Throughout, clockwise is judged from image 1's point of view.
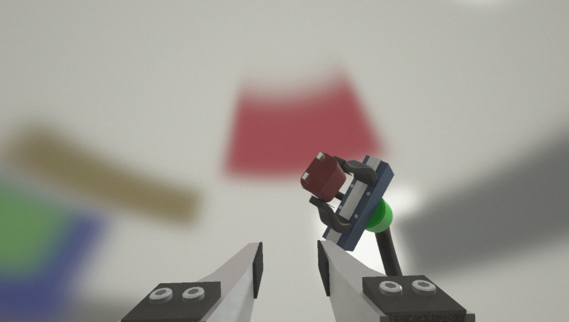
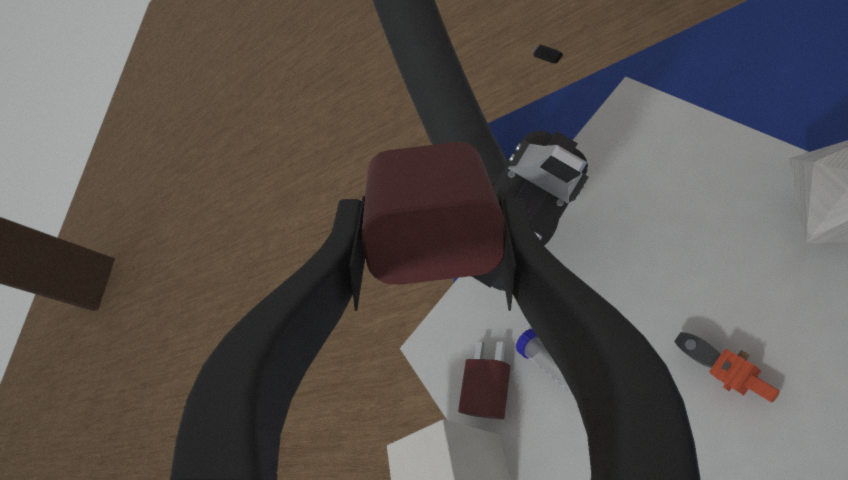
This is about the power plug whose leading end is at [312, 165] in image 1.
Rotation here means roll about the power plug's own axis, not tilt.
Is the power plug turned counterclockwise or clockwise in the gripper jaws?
Clockwise
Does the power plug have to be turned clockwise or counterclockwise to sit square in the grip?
Counterclockwise
